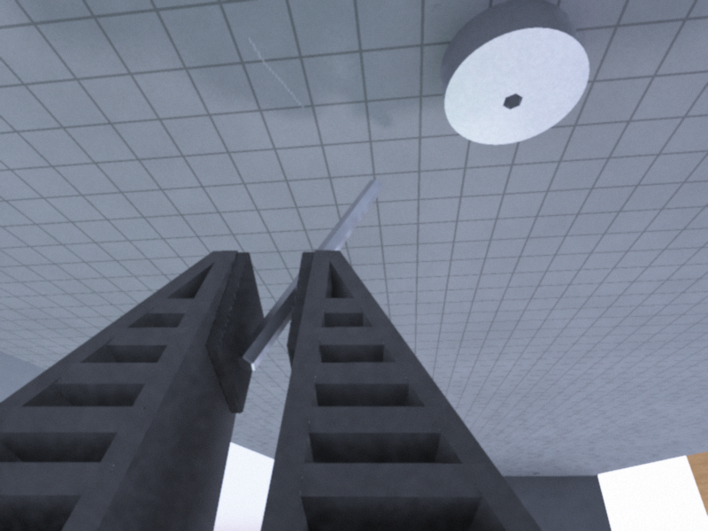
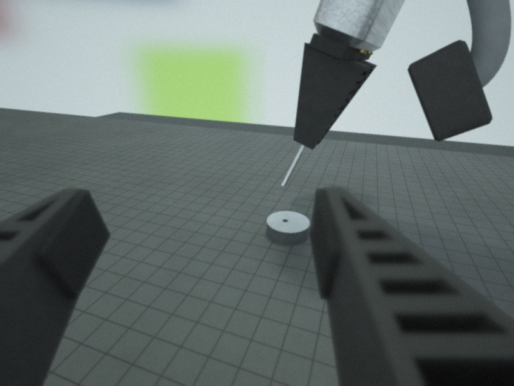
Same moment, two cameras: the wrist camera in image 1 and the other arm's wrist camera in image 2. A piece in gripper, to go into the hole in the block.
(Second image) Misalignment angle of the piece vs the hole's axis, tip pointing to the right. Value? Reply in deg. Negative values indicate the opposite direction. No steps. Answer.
-24
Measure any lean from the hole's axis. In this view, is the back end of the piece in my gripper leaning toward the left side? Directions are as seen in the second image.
No
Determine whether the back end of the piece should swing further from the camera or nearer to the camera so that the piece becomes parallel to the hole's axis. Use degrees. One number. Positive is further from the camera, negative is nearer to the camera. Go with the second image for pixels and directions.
-17
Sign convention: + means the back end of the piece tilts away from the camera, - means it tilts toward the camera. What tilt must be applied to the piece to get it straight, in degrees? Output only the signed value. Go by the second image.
-17
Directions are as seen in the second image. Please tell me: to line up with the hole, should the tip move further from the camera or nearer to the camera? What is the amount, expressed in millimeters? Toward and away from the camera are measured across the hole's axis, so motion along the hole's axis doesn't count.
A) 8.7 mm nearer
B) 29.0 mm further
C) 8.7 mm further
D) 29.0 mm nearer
D
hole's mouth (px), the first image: (512, 101)
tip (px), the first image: (376, 184)
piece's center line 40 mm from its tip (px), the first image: (277, 319)
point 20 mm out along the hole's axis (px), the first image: (533, 180)
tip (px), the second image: (282, 186)
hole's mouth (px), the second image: (285, 220)
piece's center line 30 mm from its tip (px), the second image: (303, 146)
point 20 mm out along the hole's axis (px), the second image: (287, 190)
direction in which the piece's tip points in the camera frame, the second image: [-0.44, 0.88, 0.17]
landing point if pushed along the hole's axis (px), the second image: (282, 199)
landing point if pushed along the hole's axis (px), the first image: (375, 148)
